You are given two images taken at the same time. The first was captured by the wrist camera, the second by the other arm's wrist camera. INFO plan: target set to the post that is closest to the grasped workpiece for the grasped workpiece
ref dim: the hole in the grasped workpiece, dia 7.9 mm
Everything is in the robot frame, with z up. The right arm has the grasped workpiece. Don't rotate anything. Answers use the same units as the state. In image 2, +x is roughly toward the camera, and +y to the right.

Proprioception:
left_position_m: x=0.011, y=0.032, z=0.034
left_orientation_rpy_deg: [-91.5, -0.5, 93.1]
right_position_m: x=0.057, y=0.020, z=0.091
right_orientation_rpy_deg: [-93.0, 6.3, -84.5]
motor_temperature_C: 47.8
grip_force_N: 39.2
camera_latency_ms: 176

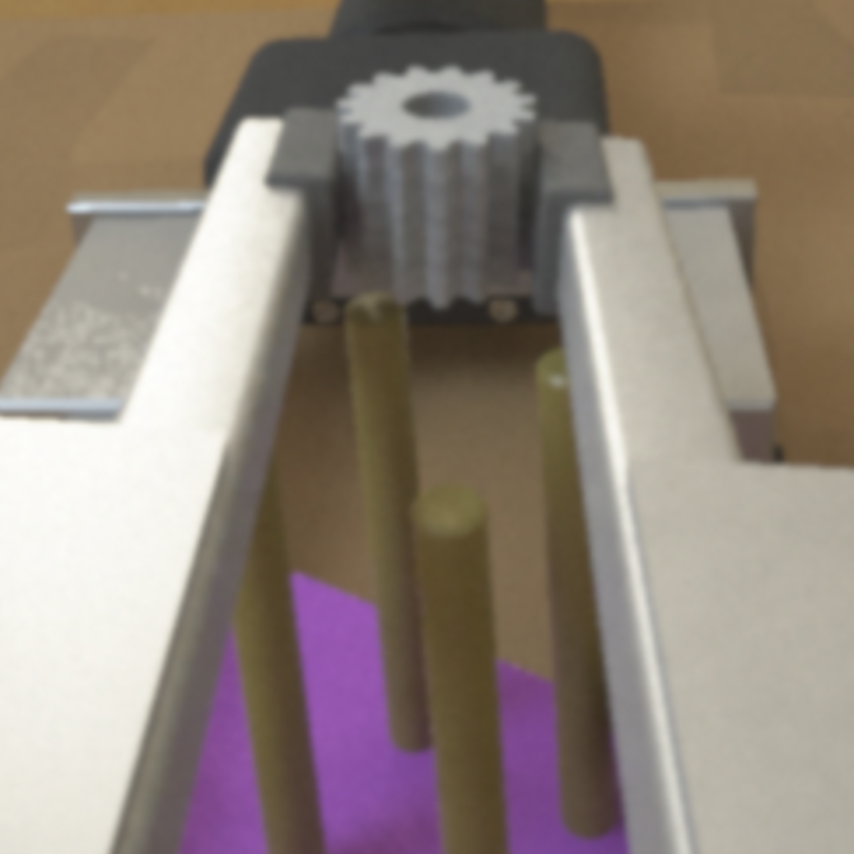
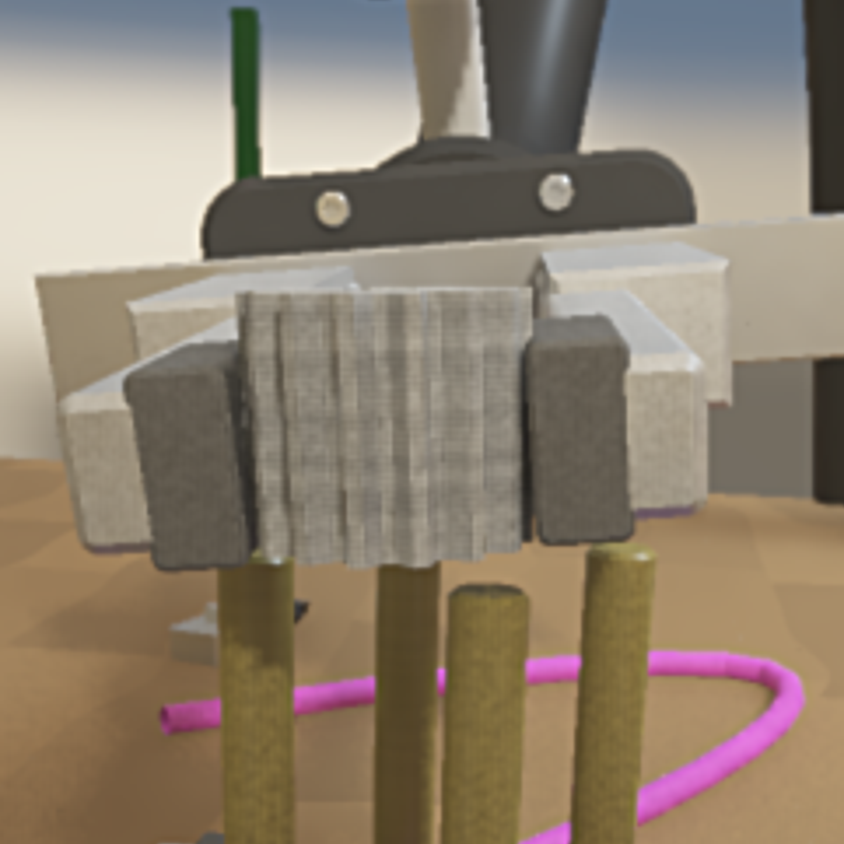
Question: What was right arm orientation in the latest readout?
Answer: [-93.0, 6.3, -84.5]

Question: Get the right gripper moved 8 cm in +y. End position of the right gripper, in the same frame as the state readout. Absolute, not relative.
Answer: x=0.057, y=0.100, z=0.091
